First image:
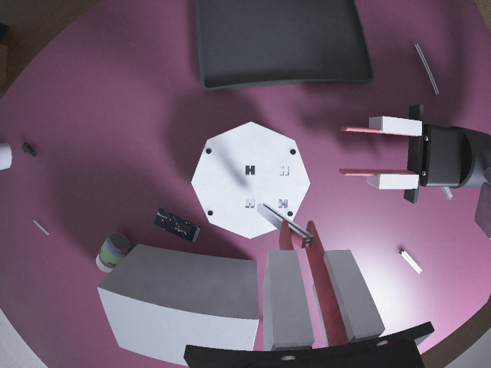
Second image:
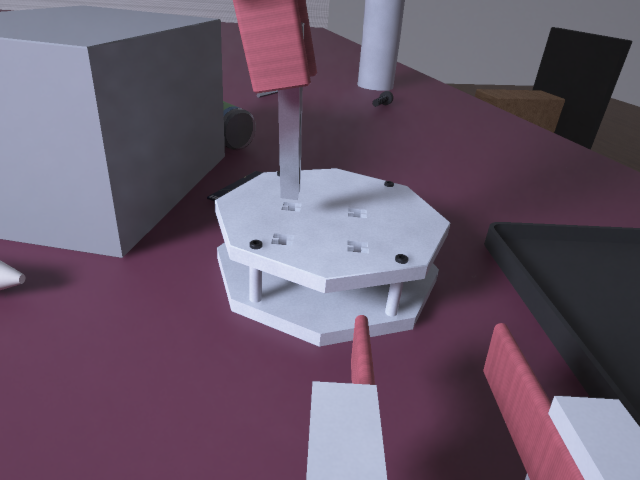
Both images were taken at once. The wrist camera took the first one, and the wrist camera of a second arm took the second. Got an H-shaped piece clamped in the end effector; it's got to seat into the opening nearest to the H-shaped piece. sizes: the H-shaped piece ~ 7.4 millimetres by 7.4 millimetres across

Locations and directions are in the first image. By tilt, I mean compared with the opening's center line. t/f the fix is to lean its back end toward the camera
true
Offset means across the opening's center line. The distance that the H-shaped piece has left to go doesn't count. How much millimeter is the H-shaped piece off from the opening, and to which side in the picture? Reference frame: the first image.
9.6 mm to the right
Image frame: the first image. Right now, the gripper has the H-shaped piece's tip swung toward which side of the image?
Left
